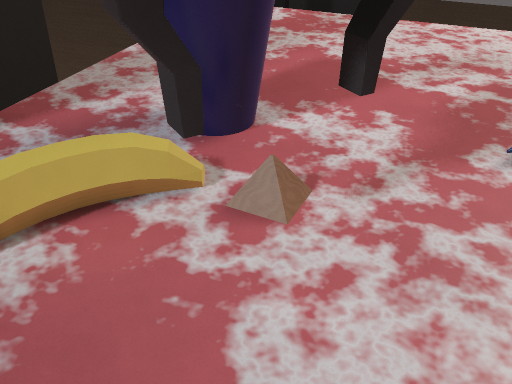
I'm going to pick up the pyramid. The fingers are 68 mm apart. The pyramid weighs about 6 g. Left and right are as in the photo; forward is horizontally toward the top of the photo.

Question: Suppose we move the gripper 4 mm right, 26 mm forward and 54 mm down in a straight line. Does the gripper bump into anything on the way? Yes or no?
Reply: No
